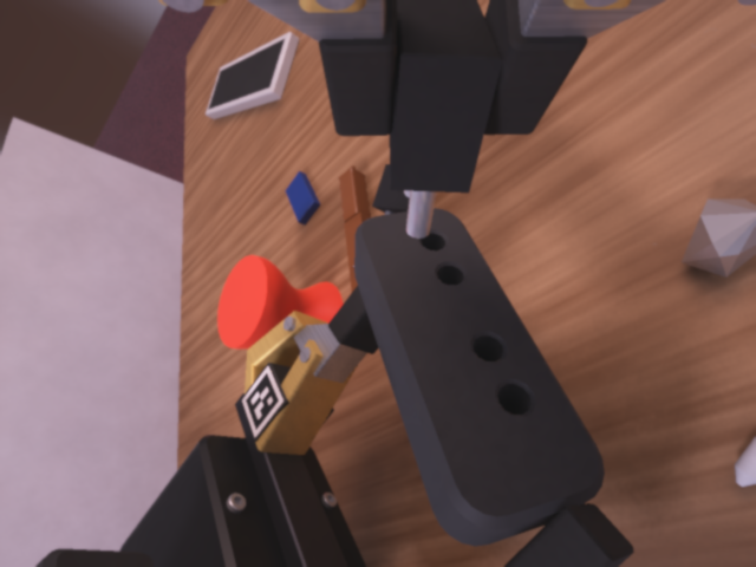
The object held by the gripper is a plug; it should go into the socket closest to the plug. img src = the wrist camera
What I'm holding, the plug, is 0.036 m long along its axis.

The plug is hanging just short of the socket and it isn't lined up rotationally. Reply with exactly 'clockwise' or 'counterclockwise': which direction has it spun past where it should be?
clockwise

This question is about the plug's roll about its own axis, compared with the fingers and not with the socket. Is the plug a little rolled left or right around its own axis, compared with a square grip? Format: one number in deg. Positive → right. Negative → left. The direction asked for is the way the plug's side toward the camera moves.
0

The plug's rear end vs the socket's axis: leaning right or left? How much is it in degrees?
1° left

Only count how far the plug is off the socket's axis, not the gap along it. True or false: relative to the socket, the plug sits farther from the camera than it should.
False

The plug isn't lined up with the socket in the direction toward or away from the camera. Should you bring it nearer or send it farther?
Farther
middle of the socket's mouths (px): [441, 256]
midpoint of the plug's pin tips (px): [416, 210]
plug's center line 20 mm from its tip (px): [428, 120]
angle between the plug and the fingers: 28°
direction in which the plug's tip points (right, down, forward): [-0.04, 0.65, 0.76]
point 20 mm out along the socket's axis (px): [457, 192]
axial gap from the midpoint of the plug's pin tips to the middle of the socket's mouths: 19.5 mm
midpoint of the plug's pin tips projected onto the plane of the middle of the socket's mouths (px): [406, 272]
